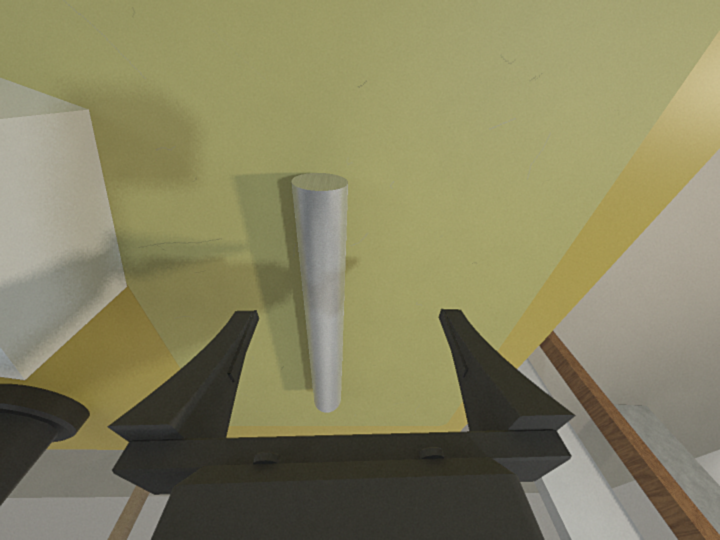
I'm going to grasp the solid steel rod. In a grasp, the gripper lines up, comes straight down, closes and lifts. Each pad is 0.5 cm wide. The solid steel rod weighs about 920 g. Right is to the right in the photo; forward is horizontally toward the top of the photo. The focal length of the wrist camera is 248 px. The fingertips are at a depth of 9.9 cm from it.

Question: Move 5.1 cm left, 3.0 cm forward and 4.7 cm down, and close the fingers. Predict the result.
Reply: A finger hits the solid steel rod on the way in.

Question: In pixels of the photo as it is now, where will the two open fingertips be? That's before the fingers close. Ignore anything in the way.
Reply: (160, 197) and (316, 199)

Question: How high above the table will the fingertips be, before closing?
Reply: 1.9 cm

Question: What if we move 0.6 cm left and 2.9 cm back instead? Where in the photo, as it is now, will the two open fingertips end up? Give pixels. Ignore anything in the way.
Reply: (261, 357) and (415, 355)

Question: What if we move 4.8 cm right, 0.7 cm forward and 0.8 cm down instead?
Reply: (379, 285) and (551, 285)

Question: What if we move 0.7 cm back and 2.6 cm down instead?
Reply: (277, 284) and (421, 284)

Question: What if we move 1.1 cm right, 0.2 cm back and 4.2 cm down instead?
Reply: (302, 258) and (436, 258)

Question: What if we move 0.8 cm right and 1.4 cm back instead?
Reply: (284, 336) and (450, 334)

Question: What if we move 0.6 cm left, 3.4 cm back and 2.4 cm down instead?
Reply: (275, 324) and (404, 323)
